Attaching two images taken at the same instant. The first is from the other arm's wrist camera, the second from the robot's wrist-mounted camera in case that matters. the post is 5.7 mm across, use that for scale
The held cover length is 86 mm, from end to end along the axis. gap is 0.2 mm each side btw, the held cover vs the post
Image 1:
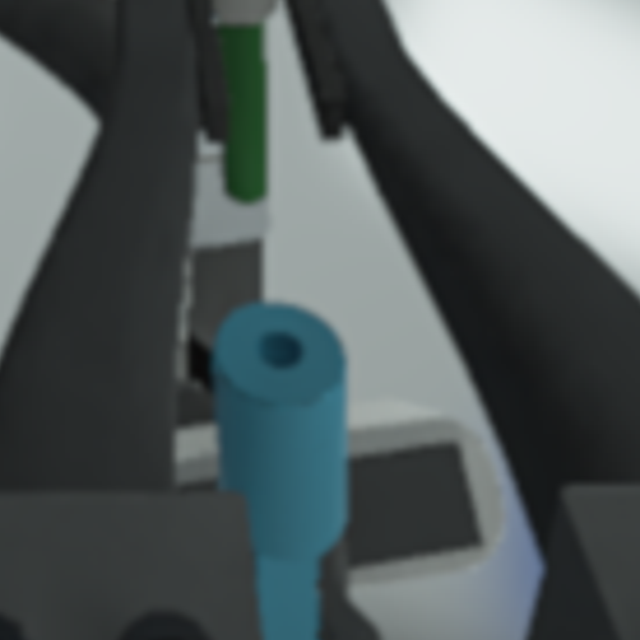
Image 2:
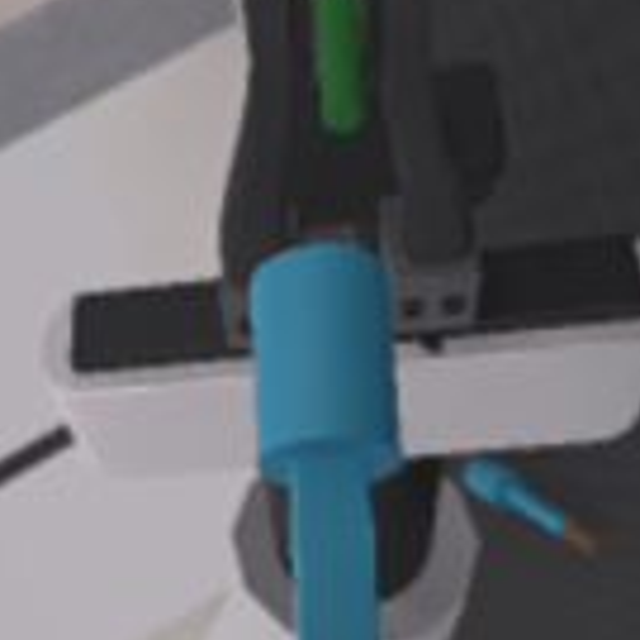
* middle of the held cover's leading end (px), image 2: (319, 280)
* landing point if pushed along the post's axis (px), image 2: (311, 107)
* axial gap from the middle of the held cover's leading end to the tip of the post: 25.9 mm
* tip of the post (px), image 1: (245, 195)
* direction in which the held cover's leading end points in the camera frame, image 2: [0.00, -0.95, 0.31]

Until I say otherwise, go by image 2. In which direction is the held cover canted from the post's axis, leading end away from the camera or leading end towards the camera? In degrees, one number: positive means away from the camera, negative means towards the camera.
0
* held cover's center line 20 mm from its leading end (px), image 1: (281, 473)
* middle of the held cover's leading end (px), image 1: (279, 349)
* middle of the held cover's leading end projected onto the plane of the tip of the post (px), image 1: (277, 174)
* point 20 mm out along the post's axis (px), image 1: (248, 334)

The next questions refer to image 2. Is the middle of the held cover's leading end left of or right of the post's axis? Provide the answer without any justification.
left

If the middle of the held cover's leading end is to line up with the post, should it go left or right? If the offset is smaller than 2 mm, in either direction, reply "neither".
right
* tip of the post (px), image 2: (345, 122)

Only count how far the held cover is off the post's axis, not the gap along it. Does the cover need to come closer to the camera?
No.
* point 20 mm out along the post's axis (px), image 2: (352, 251)
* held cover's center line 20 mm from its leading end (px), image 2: (326, 430)

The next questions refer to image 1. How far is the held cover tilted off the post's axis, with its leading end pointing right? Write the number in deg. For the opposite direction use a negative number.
0
